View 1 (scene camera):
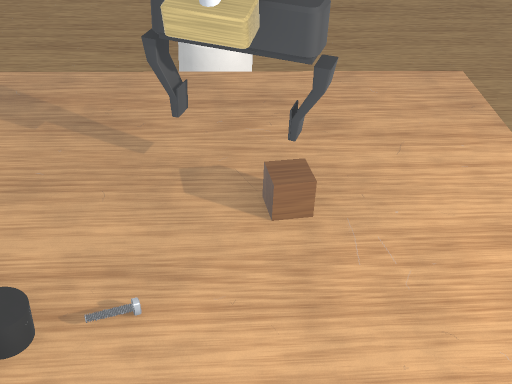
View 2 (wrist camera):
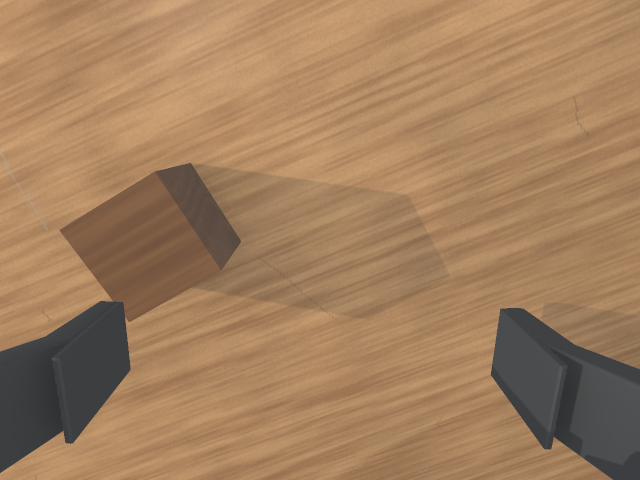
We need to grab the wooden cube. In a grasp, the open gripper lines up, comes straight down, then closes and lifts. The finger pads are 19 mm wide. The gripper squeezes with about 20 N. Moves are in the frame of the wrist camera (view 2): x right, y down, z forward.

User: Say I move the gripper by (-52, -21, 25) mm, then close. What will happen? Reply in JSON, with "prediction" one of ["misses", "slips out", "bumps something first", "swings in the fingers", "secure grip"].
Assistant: {"prediction": "secure grip"}

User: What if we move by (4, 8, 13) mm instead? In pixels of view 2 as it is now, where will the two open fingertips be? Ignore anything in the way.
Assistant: (165, 353) and (491, 358)

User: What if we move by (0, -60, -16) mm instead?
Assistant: (91, 66) and (527, 77)
